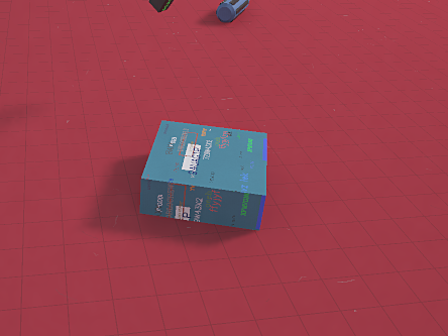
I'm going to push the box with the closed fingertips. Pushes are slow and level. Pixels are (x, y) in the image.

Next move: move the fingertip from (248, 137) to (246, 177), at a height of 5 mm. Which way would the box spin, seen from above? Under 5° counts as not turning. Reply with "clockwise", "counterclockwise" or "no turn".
clockwise
